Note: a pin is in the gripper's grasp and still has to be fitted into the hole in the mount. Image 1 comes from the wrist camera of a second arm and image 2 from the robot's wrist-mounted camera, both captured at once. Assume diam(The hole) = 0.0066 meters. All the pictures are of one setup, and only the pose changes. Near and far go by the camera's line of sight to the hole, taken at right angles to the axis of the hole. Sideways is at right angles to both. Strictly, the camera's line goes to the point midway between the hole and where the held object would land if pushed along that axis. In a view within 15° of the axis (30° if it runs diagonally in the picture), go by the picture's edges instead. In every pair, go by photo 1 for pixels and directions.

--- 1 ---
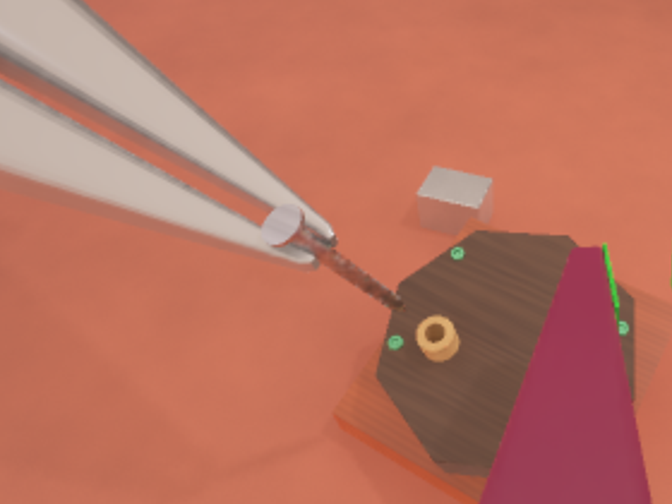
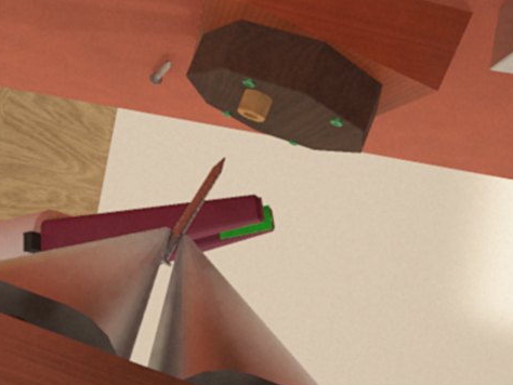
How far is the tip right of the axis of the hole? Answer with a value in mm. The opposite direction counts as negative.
-4.3

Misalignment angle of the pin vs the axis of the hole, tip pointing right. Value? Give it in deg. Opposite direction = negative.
14.4

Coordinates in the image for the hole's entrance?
(435, 332)

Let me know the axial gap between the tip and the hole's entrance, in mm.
20.6

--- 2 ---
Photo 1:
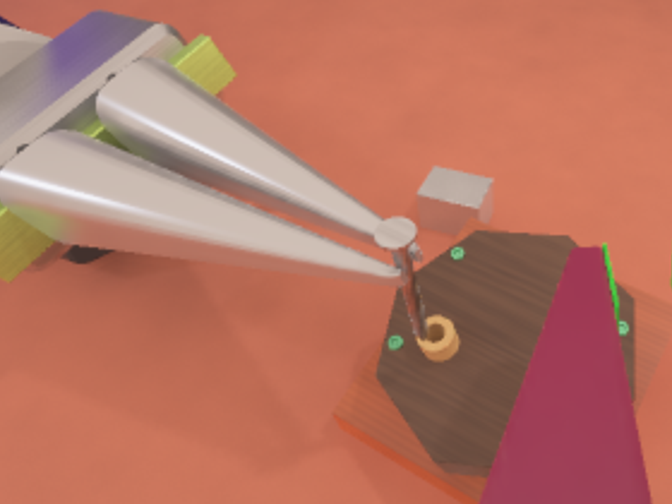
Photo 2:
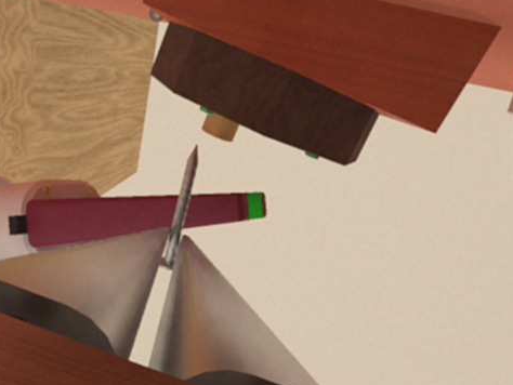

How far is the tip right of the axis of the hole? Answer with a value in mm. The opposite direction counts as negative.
-4.0

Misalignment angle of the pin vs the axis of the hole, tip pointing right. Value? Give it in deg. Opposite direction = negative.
-7.6

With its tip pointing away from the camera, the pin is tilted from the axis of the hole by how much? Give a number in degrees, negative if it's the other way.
-4.1

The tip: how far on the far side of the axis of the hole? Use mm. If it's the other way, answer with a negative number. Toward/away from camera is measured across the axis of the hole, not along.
-3.6

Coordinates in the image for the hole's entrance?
(435, 332)

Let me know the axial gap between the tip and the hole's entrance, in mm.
6.0

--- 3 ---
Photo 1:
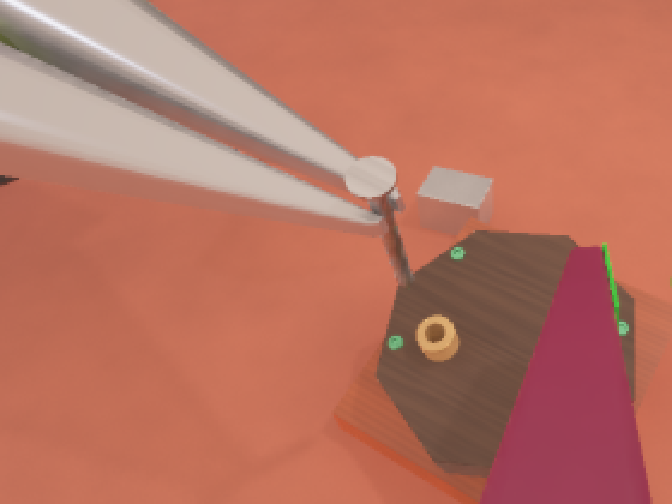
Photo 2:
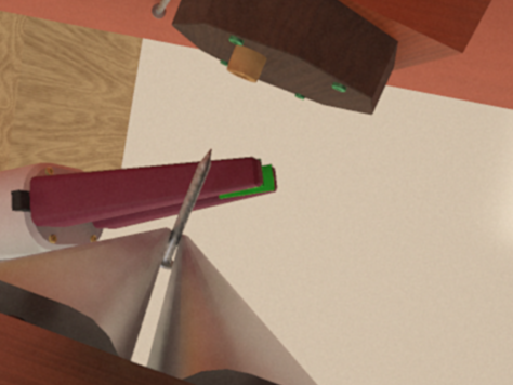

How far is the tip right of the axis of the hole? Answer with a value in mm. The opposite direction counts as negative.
-0.8

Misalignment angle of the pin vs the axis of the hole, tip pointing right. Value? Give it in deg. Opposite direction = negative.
-4.2

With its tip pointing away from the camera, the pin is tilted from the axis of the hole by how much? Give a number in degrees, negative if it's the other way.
5.6

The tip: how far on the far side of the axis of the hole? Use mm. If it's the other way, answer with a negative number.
1.2

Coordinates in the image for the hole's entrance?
(435, 332)

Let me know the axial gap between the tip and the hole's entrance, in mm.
28.3

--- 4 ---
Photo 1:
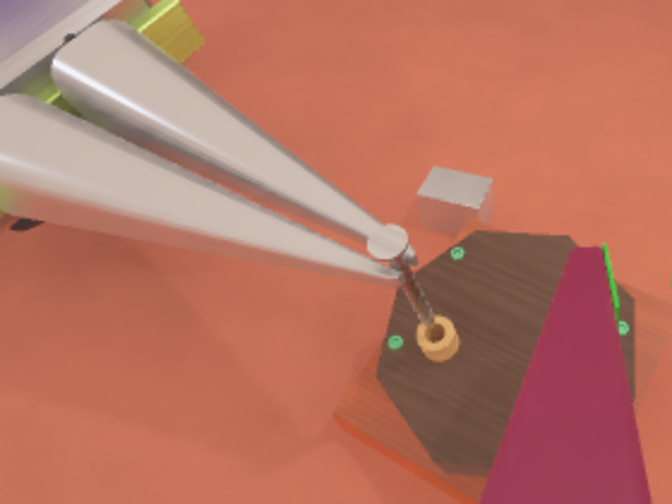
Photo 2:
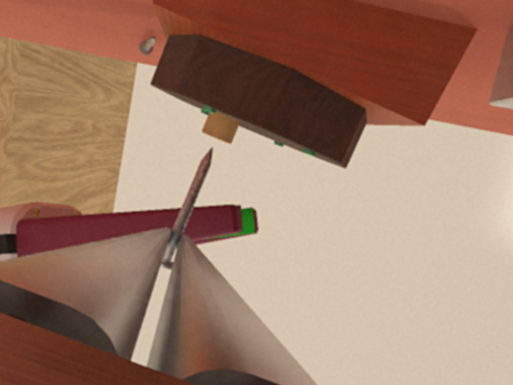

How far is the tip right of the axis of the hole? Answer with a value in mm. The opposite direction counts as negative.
0.0

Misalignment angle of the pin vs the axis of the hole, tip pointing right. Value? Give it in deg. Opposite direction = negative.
0.0

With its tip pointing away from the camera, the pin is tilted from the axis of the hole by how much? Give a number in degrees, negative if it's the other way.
0.0

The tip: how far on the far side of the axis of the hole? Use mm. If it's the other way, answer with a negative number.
0.0

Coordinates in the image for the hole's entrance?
(435, 332)

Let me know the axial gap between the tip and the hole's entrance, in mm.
3.6

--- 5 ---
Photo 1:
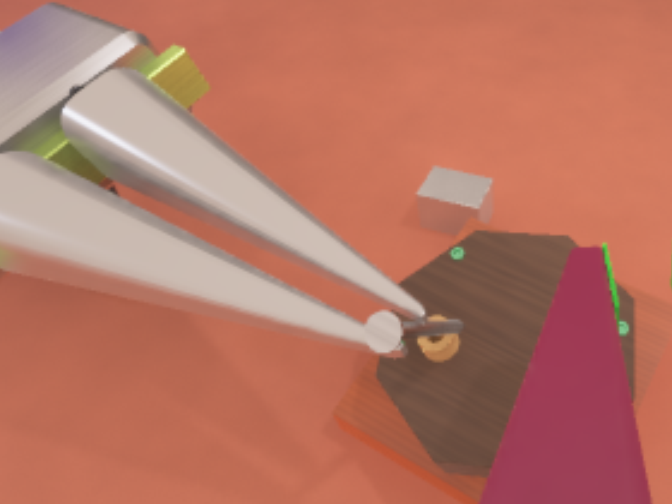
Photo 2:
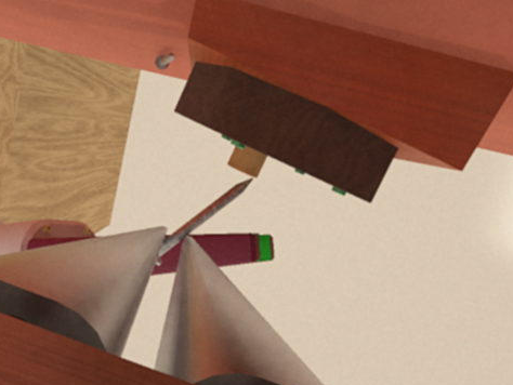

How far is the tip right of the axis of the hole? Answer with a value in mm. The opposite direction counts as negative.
9.0

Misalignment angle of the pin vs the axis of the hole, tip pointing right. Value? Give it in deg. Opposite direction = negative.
21.6

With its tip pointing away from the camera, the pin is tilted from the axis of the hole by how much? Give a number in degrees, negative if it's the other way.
17.6

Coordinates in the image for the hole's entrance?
(435, 332)

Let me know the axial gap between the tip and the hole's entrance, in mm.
1.1
